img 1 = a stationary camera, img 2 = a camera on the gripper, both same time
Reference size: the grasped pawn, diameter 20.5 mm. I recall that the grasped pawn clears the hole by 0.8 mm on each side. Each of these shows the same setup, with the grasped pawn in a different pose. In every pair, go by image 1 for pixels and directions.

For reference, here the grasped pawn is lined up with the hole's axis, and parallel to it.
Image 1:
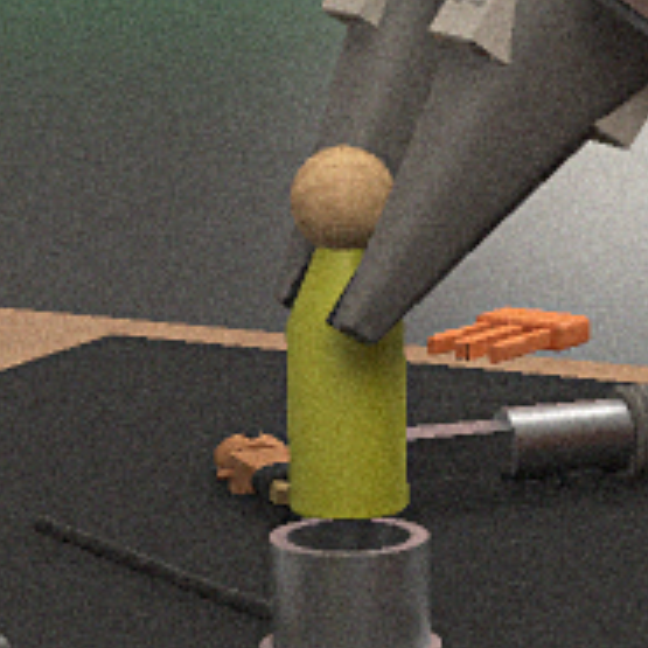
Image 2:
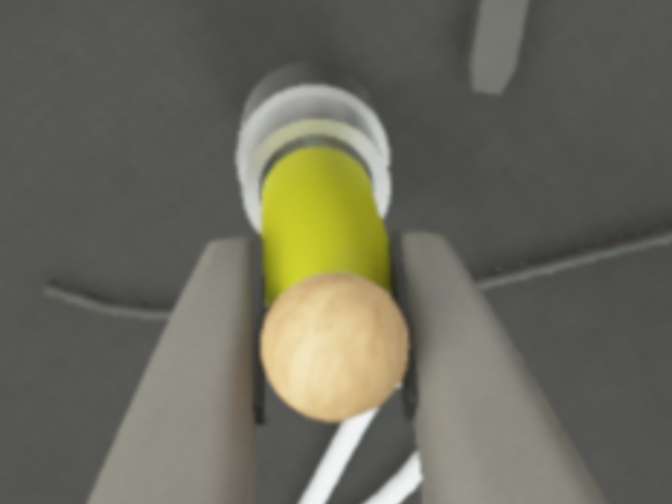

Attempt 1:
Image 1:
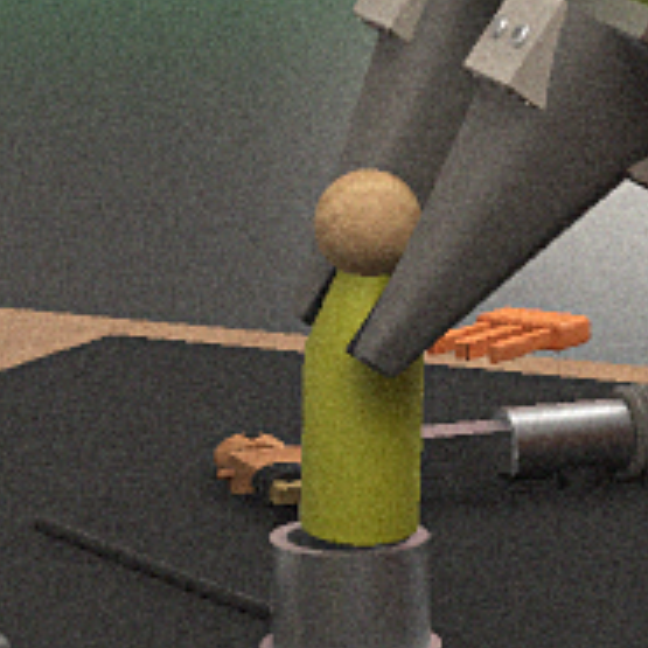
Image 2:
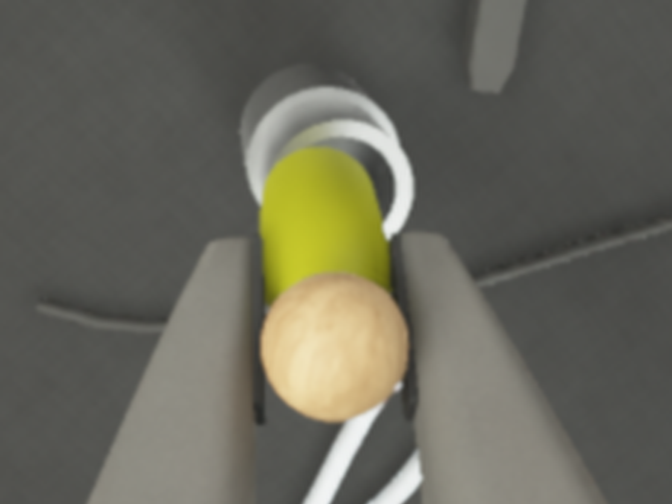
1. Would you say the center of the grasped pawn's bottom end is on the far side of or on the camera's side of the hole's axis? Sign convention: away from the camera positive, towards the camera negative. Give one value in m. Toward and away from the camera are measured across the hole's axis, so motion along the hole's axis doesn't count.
-0.004
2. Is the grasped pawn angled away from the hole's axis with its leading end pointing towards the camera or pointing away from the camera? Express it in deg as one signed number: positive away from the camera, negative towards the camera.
5
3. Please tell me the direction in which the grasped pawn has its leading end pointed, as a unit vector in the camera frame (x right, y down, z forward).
[-0.03, 0.97, 0.24]
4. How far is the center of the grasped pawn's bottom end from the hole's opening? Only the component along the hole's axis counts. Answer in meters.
0.003 m

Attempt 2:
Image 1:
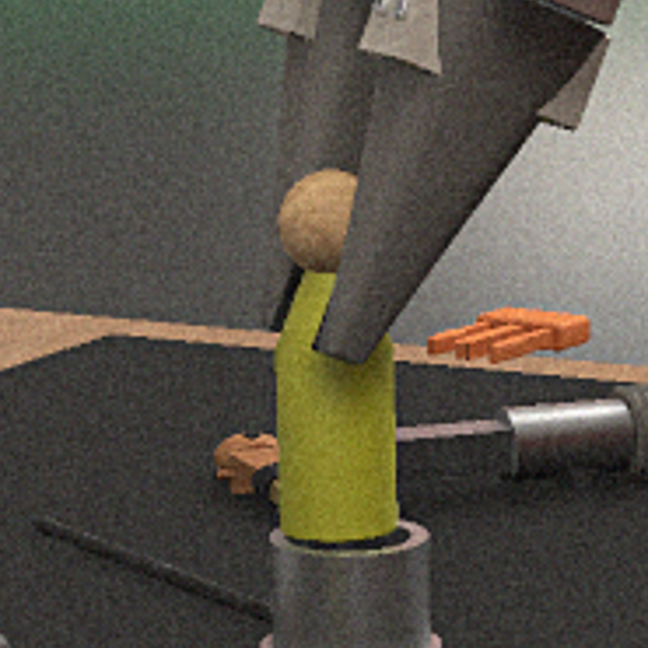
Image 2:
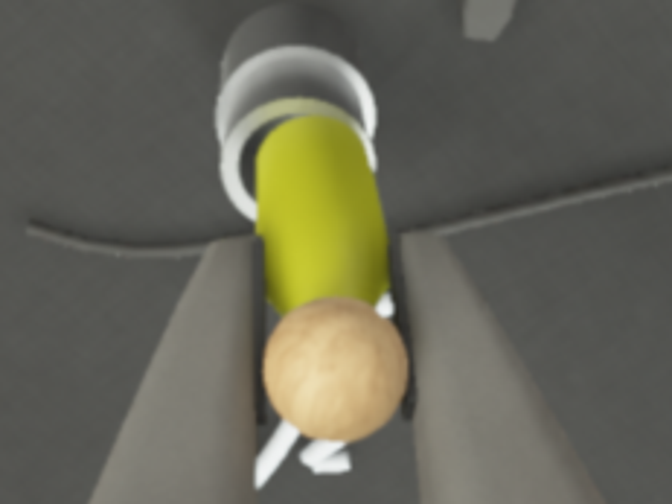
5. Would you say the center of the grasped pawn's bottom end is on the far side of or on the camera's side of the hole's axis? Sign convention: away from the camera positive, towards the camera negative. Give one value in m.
0.002
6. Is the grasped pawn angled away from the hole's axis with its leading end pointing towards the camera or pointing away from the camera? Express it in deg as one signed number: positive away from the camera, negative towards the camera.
-1
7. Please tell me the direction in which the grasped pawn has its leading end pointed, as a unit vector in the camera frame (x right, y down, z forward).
[0.02, 0.99, 0.14]
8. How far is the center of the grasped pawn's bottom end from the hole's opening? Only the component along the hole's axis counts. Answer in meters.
0.001 m

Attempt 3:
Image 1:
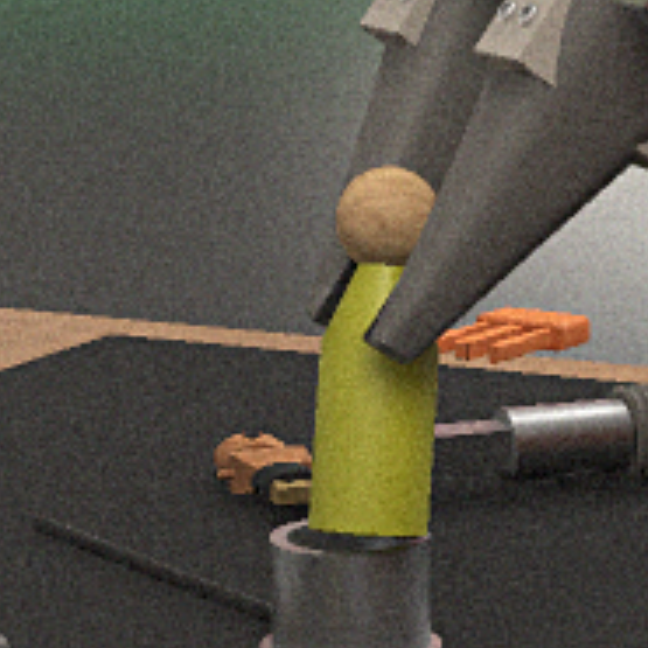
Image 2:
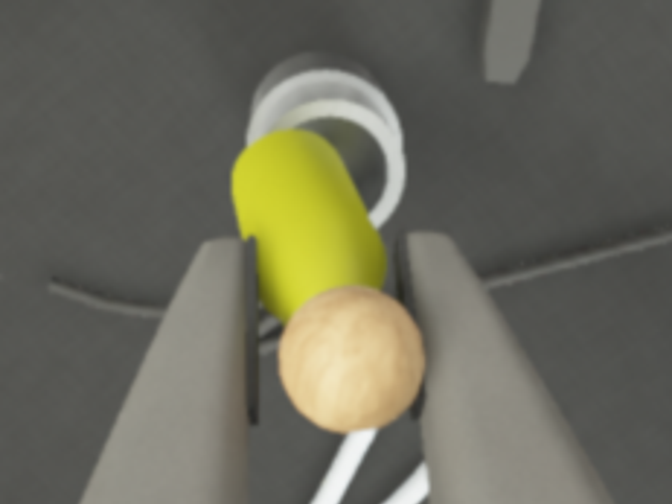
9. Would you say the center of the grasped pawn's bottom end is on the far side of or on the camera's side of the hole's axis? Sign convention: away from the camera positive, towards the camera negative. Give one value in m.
-0.007
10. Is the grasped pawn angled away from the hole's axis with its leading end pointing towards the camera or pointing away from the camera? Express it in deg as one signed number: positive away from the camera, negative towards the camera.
-11
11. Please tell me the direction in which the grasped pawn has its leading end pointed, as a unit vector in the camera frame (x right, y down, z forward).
[-0.07, 1.00, -0.04]
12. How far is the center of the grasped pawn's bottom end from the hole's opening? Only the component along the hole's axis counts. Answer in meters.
0.002 m
